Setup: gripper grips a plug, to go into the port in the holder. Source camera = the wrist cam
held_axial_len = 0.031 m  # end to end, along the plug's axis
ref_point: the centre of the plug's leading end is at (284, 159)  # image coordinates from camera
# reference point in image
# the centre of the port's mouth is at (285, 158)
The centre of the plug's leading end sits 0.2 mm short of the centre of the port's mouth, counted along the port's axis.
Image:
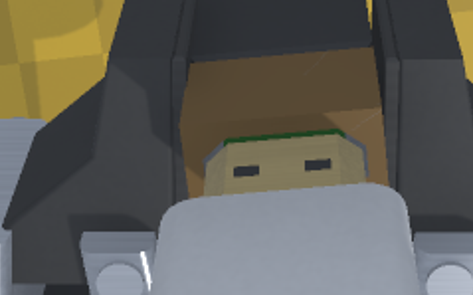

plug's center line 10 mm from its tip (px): (284, 237)
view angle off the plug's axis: 36 degrees
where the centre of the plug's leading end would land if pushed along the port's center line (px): (284, 157)
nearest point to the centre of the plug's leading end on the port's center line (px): (285, 159)
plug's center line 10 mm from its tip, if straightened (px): (284, 237)
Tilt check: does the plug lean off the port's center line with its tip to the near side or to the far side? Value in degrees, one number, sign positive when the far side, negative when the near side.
0
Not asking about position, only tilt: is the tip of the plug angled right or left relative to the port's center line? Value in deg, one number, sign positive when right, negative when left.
0
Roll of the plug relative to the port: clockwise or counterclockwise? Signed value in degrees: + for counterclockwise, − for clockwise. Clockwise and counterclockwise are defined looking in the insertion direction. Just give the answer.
0
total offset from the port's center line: 0.1 mm
